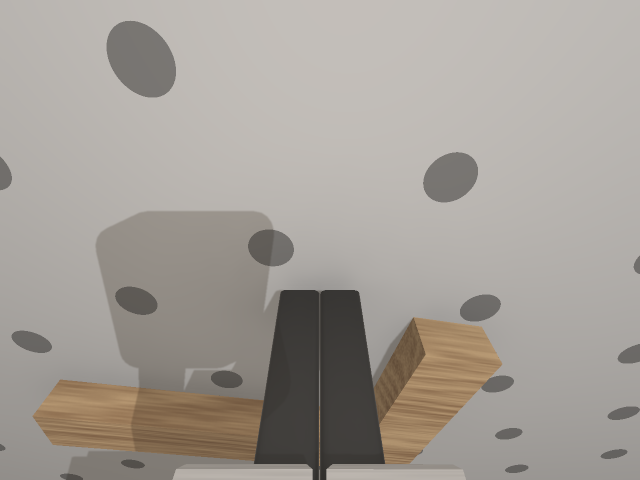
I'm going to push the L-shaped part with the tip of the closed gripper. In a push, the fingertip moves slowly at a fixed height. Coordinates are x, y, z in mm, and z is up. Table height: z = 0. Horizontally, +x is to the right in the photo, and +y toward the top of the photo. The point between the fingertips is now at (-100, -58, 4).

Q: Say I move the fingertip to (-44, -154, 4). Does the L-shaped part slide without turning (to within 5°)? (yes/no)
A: no
